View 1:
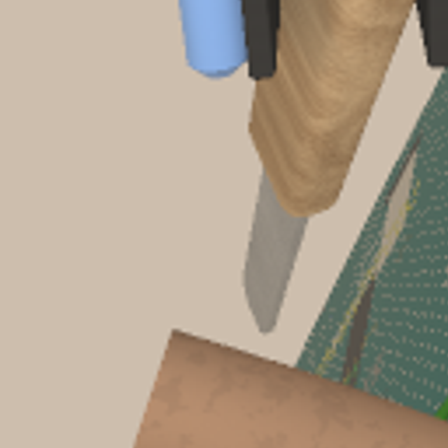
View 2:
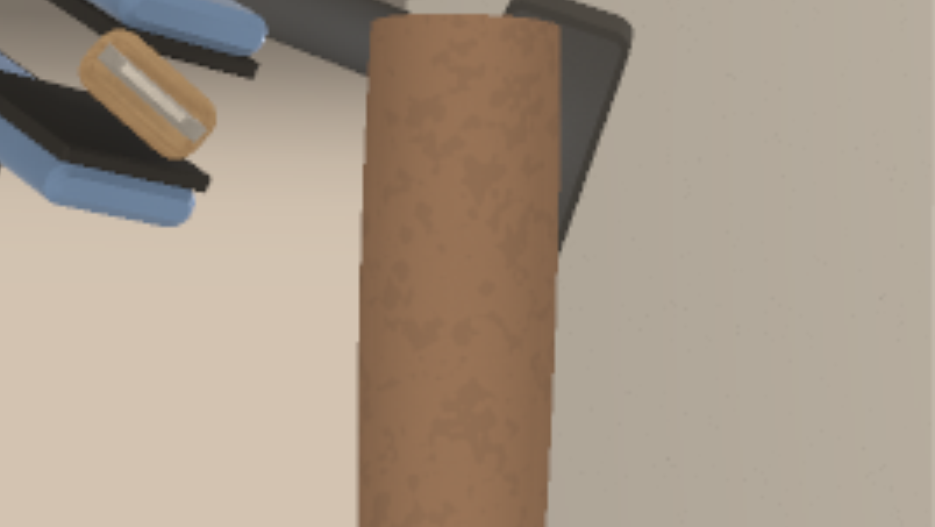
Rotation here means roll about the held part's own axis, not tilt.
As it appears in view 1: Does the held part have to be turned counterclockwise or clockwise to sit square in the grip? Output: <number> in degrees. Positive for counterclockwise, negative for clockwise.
-20
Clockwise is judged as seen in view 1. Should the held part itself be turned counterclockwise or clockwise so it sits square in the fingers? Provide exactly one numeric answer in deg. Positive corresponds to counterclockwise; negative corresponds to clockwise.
-20
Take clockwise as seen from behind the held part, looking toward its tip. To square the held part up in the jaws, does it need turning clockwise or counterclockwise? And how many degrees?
20° clockwise
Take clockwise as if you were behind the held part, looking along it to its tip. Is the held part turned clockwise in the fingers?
No
